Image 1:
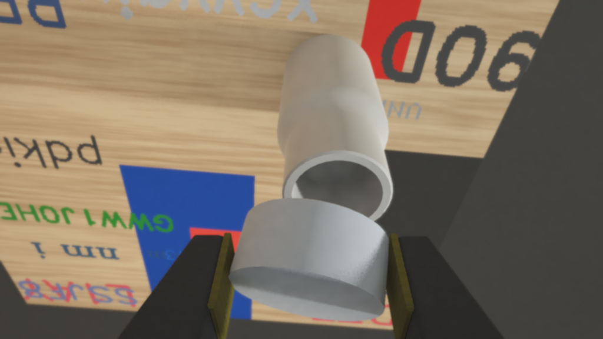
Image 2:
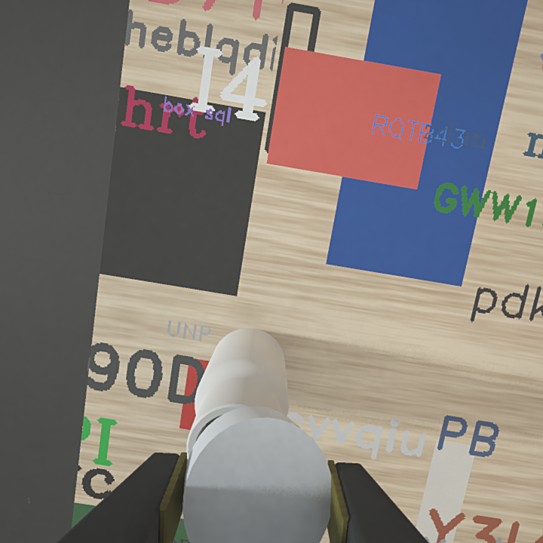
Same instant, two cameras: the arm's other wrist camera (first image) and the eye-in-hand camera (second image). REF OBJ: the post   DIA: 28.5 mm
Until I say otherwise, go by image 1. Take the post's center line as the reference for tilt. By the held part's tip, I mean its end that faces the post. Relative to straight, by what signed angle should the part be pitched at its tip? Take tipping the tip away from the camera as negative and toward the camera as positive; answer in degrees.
-17°

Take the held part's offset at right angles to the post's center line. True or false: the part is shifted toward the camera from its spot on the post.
False

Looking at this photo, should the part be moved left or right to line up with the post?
It should be moved right.

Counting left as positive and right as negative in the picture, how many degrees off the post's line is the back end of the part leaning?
11°
